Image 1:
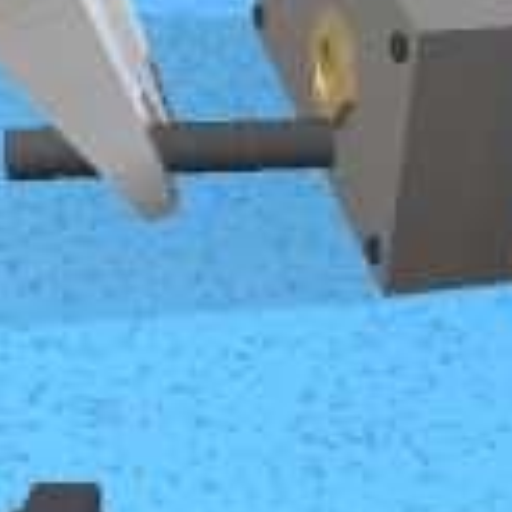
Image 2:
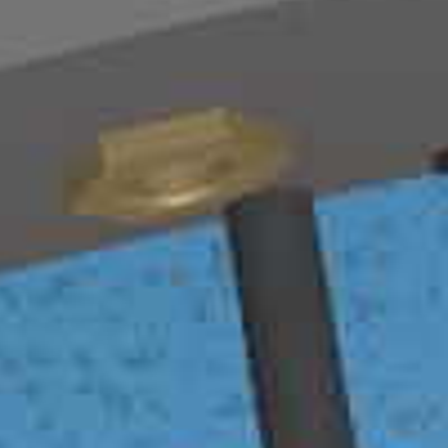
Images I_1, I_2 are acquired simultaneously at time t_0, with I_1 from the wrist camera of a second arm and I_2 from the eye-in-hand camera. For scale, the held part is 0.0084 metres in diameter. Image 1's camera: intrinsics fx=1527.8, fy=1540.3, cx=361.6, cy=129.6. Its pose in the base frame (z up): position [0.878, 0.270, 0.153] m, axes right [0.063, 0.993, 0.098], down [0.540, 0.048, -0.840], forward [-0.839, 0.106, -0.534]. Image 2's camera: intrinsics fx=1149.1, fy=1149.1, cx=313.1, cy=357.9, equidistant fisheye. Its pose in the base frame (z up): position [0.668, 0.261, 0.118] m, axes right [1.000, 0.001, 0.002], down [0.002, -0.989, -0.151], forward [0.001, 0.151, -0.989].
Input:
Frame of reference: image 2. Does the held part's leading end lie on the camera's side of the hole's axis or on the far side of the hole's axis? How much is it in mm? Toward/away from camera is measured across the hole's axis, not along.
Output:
far side, 9.6 mm

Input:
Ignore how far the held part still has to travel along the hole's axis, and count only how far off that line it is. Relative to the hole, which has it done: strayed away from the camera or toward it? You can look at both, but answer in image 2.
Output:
away

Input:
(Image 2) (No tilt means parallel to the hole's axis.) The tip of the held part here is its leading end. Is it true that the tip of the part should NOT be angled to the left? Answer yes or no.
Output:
no

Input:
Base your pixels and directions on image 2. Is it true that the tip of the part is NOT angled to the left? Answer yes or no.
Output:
yes
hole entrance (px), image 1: (324, 70)
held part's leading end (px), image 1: (329, 142)
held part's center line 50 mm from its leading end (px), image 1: (24, 154)
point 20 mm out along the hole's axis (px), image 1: (208, 78)
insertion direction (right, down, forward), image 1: [0.95, -0.08, 0.30]
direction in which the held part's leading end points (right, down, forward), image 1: [0.97, -0.03, 0.25]
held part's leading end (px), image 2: (267, 202)
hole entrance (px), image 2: (179, 185)
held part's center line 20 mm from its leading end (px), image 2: (302, 411)
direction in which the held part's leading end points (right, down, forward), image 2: [-0.17, -0.97, 0.16]
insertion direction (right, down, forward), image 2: [-0.23, -0.96, 0.15]
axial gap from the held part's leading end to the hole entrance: 0.4 mm
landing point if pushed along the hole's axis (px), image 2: (266, 198)
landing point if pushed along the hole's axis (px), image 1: (331, 142)

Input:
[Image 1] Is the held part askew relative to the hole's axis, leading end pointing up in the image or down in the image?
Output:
down

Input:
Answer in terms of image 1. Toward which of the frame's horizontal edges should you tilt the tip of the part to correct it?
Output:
Toward the top edge
